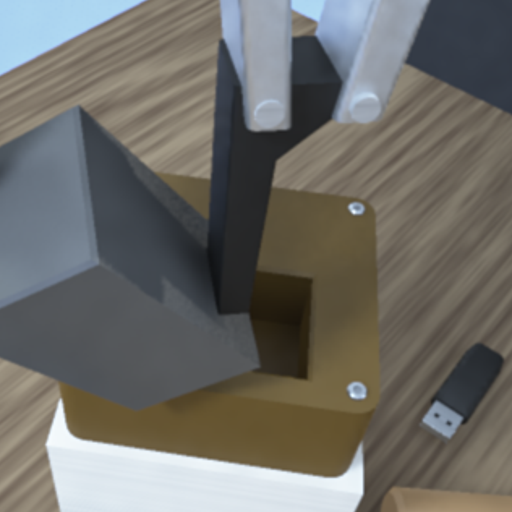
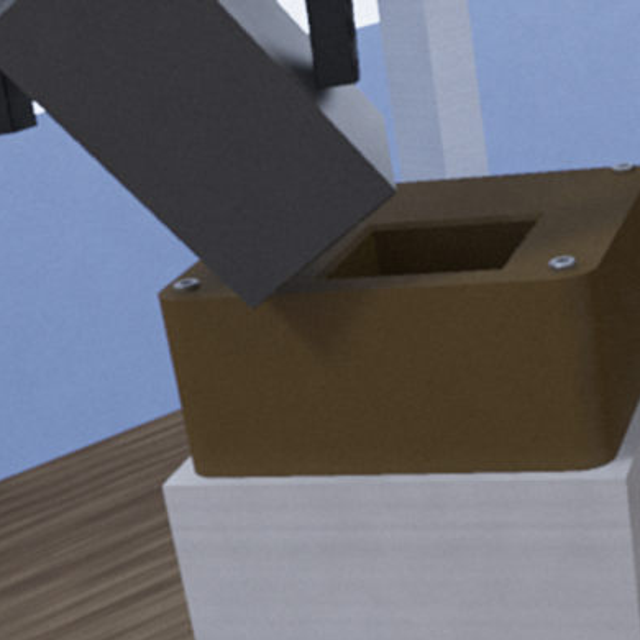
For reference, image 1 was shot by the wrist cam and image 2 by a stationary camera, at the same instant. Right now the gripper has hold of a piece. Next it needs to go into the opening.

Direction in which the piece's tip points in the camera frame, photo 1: [0.47, 0.37, 0.80]
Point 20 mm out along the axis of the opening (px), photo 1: (255, 261)

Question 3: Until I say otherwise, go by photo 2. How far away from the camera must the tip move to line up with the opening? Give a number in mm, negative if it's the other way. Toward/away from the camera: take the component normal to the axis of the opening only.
+8.8
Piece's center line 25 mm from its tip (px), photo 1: (127, 289)

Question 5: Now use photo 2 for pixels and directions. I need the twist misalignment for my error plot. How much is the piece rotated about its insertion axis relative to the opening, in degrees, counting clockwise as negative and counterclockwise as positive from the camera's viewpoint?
16°

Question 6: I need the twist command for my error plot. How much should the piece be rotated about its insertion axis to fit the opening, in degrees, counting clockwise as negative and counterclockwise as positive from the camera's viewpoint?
-16°

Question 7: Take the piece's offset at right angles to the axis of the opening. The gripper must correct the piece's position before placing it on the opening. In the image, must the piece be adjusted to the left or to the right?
To the right

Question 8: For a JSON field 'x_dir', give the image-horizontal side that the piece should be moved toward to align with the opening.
right
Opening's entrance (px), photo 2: (431, 245)
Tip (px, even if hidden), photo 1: (186, 326)
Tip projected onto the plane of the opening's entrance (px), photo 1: (184, 353)
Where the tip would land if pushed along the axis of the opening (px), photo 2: (332, 274)
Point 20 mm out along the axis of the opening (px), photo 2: (415, 131)
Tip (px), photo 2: (322, 213)
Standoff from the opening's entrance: 10.8 mm
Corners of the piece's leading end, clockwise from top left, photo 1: (124, 292), (230, 247), (258, 365), (141, 407)

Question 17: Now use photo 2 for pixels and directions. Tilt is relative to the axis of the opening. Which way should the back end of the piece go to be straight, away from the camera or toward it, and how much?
Away from the camera, 11 degrees.
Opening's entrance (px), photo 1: (247, 314)

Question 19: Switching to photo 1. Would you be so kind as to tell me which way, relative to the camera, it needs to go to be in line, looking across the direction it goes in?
Away from the camera

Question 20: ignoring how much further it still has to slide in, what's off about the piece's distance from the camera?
it's too close
